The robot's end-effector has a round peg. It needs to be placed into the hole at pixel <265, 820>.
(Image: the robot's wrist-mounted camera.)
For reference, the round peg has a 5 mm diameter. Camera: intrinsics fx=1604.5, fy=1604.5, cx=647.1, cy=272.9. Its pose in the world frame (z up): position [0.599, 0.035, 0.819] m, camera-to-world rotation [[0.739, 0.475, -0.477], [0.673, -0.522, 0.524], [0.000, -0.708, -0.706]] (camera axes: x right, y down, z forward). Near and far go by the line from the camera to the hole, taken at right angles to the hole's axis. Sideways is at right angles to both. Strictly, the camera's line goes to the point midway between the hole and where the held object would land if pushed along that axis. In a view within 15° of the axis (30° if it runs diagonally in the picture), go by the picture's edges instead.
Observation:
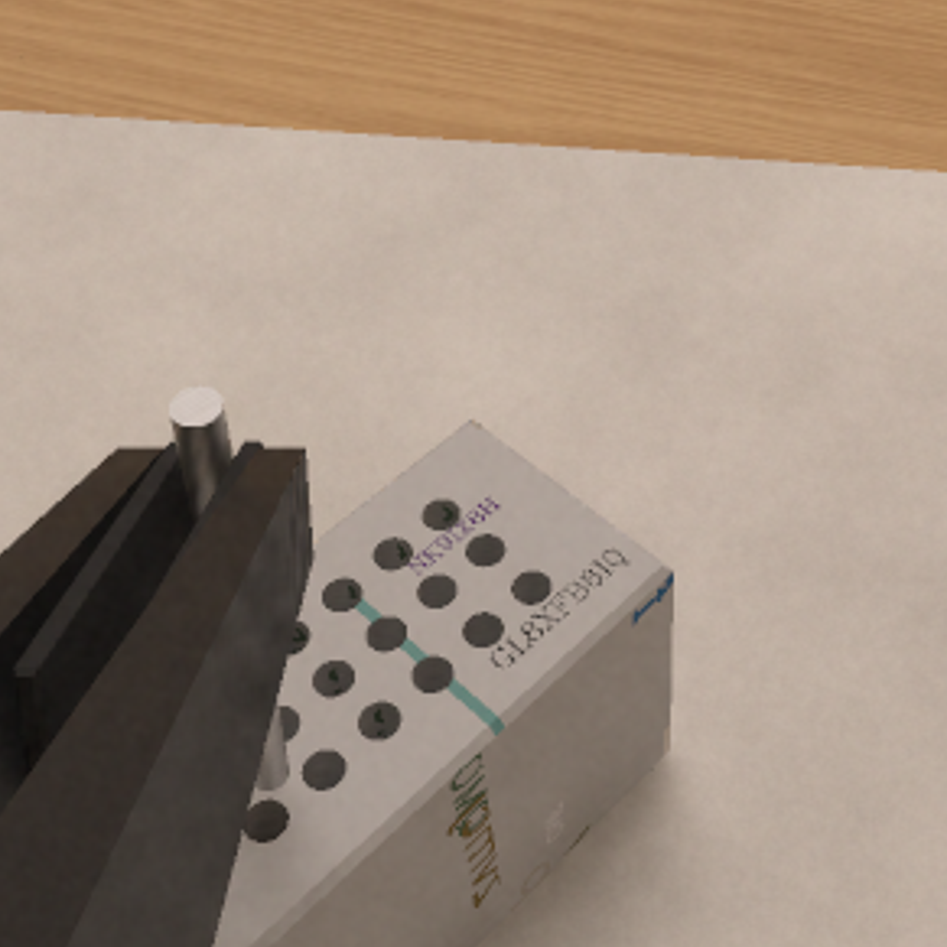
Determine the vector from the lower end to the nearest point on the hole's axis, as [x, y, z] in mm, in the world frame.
[1.7, -3.1, 0.0]
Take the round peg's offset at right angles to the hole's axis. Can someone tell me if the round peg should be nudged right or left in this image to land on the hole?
It should be nudged left.
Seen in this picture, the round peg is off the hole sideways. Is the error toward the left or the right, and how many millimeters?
Toward the right, 2.2 mm
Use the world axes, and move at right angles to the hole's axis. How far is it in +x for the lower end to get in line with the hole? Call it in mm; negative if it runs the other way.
+1.7
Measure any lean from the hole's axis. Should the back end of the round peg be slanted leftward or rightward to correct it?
It should be slanted leftward.
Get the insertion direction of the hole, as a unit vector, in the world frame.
[0.00, 0.00, -1.00]
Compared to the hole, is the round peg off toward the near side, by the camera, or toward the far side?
Toward the far side, 2.7 mm.
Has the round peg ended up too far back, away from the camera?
Yes
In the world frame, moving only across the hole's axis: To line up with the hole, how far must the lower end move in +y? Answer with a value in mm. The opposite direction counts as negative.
-3.1
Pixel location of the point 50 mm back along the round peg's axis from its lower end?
(221,530)
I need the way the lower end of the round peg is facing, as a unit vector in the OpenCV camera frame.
[-0.07, 0.71, 0.70]
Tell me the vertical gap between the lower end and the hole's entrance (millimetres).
5.9 mm
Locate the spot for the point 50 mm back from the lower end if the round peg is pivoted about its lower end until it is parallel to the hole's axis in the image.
(187,532)
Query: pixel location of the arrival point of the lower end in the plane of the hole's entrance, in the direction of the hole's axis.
(277,795)
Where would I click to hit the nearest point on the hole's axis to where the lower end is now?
(257,798)
